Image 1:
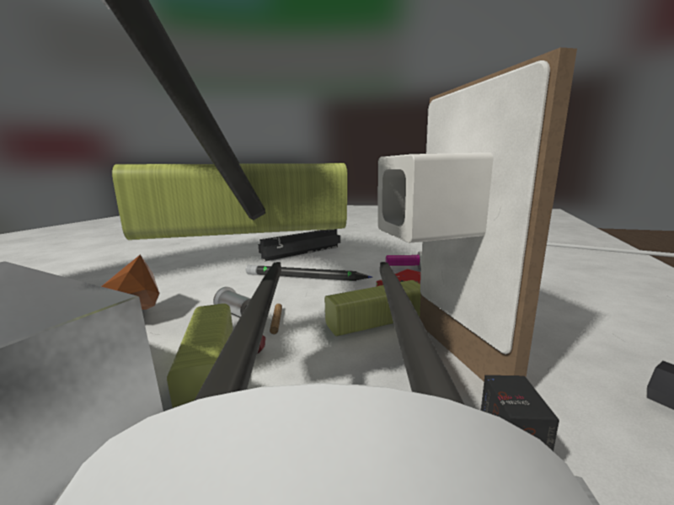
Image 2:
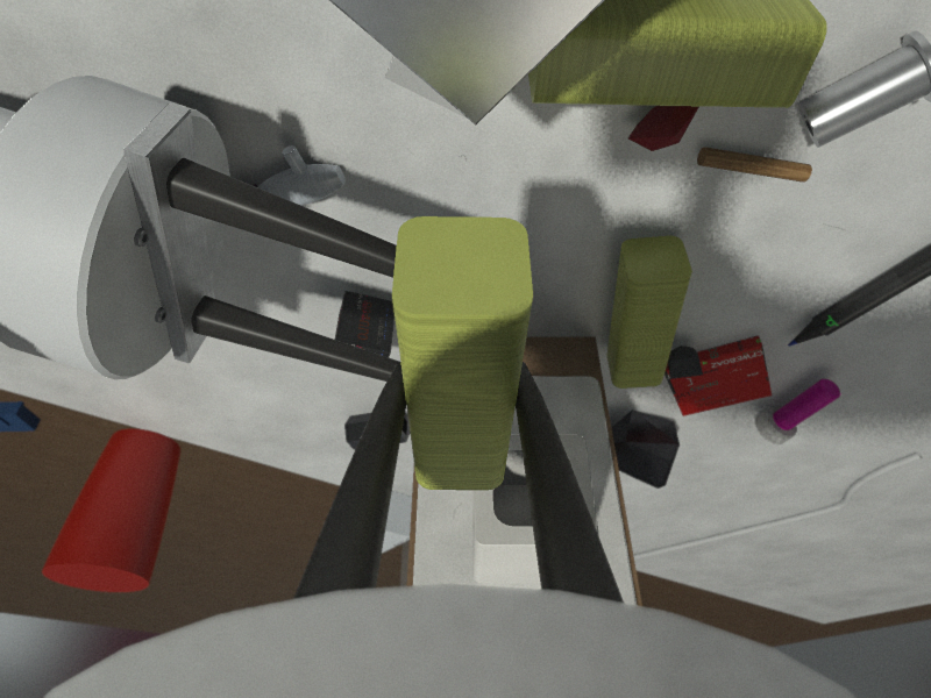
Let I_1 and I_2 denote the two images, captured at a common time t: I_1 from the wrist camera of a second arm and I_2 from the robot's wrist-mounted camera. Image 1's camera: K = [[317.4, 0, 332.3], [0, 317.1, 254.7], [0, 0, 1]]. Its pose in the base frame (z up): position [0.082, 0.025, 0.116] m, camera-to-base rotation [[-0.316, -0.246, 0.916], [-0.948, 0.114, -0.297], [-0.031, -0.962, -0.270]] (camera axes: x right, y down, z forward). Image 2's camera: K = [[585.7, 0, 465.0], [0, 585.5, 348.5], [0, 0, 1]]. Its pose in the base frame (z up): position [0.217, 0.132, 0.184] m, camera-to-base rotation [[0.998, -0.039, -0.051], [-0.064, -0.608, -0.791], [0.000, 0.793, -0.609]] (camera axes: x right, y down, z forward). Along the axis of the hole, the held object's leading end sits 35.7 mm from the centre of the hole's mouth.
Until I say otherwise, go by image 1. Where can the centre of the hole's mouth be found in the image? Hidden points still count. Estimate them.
[393, 197]
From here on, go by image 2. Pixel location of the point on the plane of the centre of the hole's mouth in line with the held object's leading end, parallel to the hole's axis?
[460, 499]
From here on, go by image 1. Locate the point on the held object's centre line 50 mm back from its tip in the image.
[207, 199]
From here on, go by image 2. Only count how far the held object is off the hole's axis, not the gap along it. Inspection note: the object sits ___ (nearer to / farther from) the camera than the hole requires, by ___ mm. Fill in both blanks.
Nearer to, 7.9 mm
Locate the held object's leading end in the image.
[460, 449]
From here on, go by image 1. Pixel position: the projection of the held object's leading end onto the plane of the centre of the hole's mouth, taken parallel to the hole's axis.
[417, 190]
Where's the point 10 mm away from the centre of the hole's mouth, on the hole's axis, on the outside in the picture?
[374, 198]
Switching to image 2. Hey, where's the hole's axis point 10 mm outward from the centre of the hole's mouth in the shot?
[536, 473]
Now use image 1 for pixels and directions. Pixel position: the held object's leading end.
[338, 195]
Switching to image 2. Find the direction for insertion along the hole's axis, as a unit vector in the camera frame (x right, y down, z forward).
[0.00, 0.61, 0.79]
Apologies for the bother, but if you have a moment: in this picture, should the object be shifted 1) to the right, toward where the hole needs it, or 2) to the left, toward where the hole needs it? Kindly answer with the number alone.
1
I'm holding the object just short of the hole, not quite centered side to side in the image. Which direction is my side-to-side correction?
Rightward.
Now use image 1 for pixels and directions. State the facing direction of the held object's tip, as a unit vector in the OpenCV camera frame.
[0.97, -0.07, 0.23]
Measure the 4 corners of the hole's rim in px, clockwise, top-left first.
[382, 169], [406, 169], [404, 228], [381, 220]
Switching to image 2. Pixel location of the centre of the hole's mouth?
[533, 486]
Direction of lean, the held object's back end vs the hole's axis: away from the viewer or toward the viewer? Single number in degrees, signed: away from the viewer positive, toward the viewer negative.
-1
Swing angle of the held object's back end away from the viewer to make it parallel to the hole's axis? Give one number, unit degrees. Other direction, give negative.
+1
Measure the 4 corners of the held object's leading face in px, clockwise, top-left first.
[418, 411], [501, 411], [504, 490], [414, 489]
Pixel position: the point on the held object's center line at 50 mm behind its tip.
[461, 344]
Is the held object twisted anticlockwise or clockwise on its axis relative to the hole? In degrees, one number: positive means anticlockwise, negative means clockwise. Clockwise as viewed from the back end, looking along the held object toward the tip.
0
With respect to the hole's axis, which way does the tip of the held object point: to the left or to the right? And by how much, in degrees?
left, 1°
